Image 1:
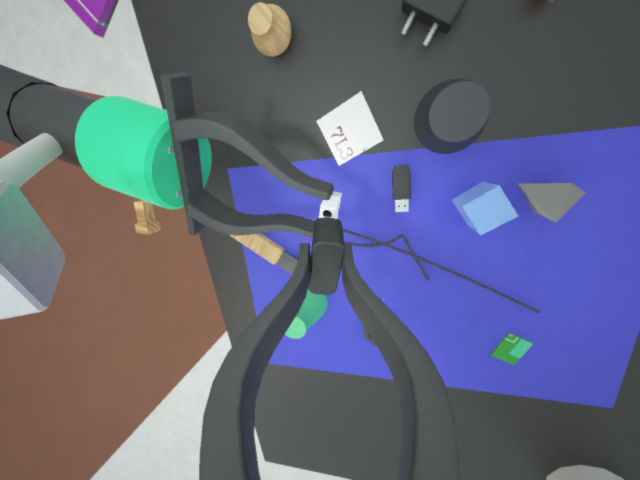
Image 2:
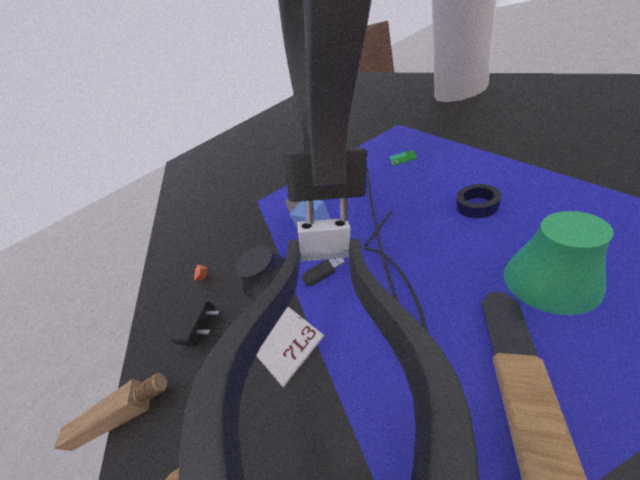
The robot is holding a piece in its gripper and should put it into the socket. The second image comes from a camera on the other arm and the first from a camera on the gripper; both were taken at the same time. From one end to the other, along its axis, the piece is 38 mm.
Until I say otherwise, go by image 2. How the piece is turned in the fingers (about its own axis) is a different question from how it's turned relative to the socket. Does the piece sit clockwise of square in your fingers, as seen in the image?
Yes
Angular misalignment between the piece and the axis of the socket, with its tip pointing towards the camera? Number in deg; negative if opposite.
13.4
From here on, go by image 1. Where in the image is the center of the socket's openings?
(325, 225)
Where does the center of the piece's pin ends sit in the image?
(325, 230)
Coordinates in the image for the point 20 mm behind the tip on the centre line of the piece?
(325, 249)
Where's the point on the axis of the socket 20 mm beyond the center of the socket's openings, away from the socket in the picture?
(317, 244)
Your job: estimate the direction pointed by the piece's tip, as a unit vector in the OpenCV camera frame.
[0.01, -0.63, 0.78]
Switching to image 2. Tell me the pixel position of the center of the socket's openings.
(323, 224)
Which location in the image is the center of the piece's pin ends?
(327, 221)
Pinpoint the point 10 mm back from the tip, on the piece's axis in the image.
(326, 204)
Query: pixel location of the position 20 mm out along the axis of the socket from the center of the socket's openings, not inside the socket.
(322, 192)
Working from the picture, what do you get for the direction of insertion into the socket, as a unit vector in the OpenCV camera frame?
[0.02, 0.78, 0.62]
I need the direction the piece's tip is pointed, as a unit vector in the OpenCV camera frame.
[0.05, 0.90, 0.42]
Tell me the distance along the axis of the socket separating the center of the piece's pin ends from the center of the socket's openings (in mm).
1.4 mm
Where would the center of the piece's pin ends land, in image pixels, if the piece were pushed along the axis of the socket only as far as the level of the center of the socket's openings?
(327, 223)
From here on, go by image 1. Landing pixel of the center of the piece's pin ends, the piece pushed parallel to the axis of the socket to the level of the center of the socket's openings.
(325, 228)
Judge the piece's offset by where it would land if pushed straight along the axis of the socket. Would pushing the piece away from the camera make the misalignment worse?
Yes
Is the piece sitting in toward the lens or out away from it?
out
